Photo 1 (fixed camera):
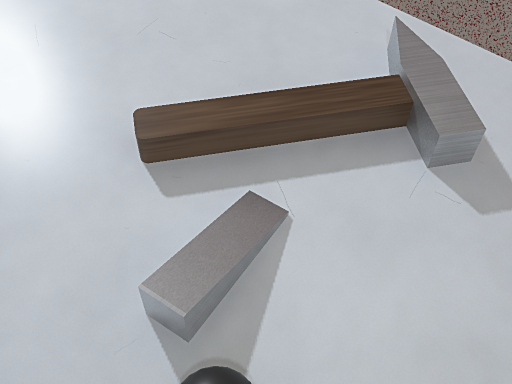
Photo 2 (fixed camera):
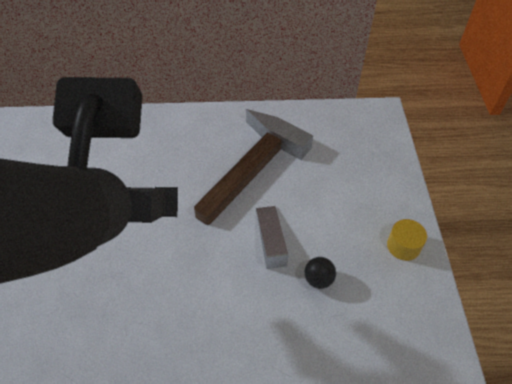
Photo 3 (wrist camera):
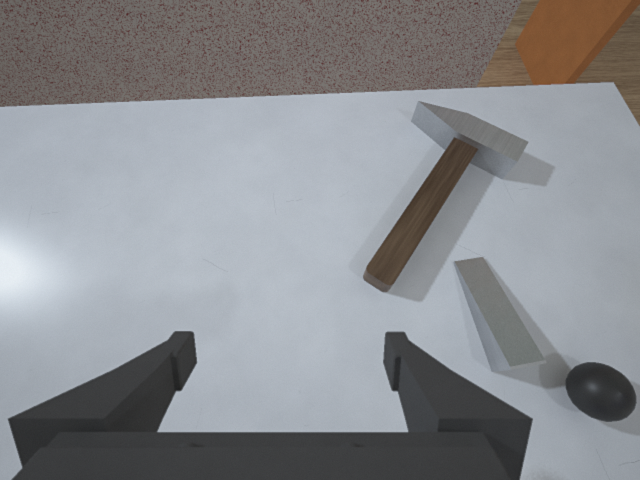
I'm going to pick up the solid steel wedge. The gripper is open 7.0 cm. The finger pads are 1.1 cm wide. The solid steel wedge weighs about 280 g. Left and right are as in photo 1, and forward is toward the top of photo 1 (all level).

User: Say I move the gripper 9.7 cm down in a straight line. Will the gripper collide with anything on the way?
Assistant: No
